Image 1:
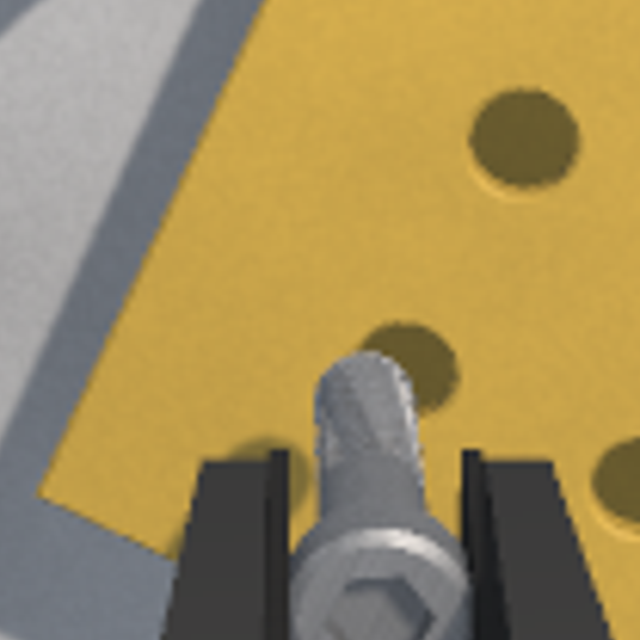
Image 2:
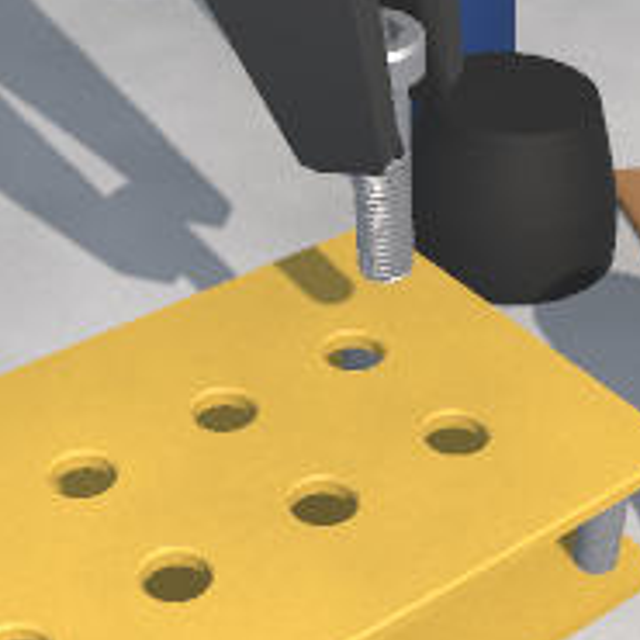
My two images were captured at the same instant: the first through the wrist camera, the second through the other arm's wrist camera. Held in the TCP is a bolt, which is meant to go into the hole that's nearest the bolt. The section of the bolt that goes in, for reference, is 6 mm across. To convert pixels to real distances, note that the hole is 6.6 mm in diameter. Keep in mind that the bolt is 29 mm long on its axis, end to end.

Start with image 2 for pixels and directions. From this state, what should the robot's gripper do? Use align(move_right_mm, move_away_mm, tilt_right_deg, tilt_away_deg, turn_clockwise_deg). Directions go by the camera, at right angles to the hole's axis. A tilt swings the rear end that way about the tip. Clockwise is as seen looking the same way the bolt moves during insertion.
align(-3.2, 0.1, 4, 7, 0)
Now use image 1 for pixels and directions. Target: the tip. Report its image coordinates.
(364, 396)
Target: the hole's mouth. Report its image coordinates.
(402, 375)
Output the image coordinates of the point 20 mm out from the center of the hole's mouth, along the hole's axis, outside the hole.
(370, 501)
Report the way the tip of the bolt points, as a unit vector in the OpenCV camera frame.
[0.00, -0.33, 0.94]
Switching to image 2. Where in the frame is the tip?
(386, 265)
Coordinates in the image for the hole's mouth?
(353, 349)
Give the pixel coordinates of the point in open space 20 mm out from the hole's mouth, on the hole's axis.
(357, 194)
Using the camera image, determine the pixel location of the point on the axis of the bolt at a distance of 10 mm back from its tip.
(382, 191)
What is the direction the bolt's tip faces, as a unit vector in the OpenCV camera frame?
[0.07, 0.74, 0.67]
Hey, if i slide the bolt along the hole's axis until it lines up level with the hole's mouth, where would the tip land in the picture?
(382, 351)
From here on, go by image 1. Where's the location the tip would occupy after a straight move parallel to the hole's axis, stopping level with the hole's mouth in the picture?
(383, 332)
